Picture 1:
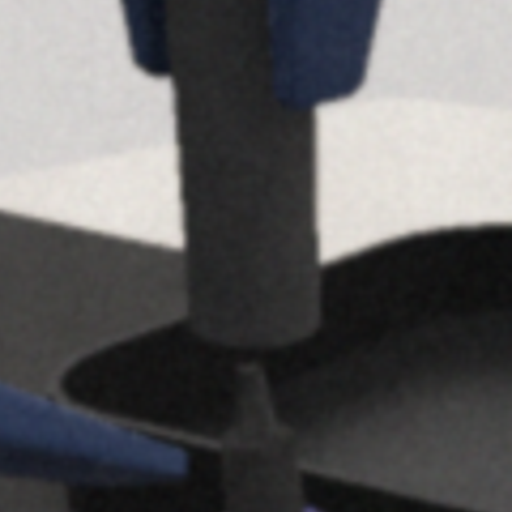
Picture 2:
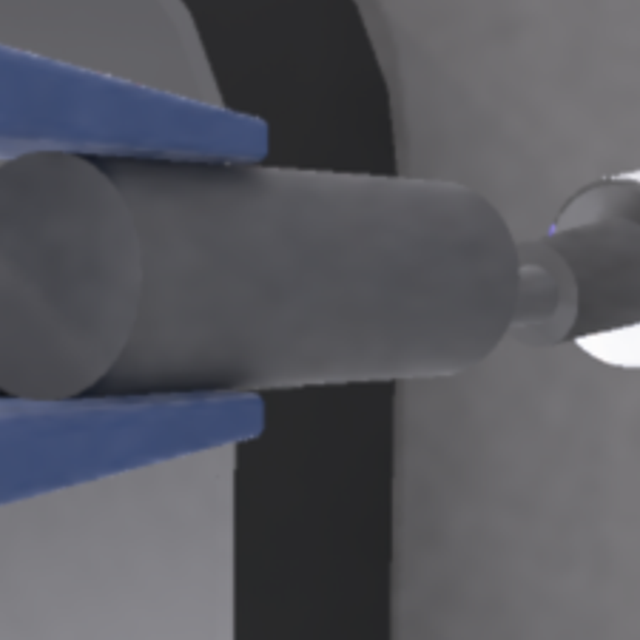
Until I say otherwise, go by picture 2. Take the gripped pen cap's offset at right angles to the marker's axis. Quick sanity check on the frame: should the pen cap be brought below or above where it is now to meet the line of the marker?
Below
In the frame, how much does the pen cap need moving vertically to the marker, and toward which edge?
3 mm, toward the bottom edge
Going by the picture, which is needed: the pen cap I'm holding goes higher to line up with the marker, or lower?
lower
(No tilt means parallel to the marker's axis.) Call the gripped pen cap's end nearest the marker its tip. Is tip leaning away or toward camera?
away
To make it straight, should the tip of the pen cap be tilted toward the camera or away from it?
The tip should be tilted 6° toward the camera.
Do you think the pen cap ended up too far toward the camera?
Yes
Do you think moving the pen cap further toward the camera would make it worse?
Yes
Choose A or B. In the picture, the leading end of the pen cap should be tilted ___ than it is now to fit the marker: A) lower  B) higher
B
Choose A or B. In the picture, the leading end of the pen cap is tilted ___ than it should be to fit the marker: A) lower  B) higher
A
